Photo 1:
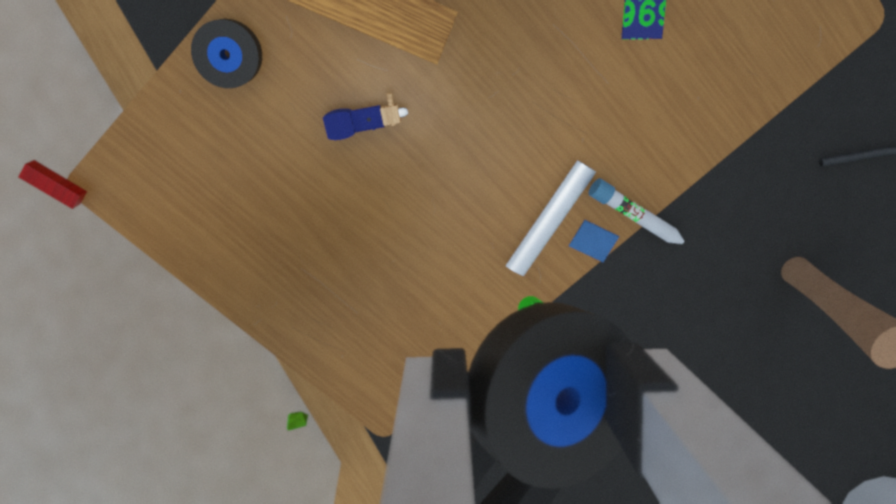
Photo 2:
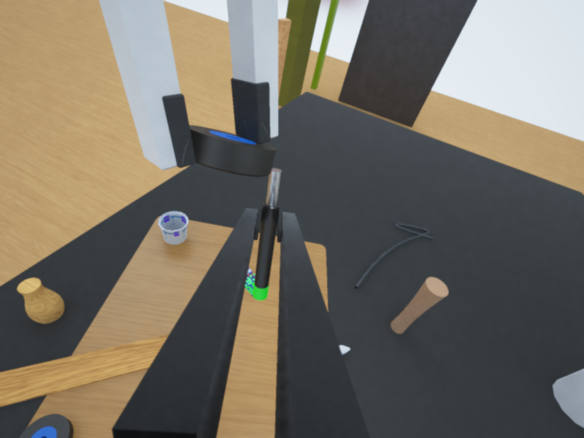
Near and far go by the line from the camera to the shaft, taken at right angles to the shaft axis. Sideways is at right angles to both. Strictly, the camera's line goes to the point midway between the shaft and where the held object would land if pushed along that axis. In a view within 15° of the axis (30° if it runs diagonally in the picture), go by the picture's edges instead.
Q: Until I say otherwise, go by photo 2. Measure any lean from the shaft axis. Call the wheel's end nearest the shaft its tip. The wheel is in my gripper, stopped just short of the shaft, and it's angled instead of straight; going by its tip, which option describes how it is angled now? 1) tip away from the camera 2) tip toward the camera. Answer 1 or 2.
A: 2
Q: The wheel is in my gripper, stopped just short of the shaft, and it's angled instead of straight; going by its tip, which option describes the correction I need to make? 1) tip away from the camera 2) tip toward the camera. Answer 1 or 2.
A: 1
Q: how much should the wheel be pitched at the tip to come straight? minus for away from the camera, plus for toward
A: -8°
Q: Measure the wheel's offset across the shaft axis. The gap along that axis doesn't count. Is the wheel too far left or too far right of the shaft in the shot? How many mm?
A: Left, 21 mm
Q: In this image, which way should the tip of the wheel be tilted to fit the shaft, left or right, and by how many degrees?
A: Right, 8 degrees
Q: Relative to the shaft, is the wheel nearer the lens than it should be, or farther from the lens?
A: Nearer
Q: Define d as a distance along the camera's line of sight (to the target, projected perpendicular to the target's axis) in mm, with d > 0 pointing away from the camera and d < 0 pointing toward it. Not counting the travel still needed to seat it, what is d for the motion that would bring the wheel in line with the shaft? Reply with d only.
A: 12
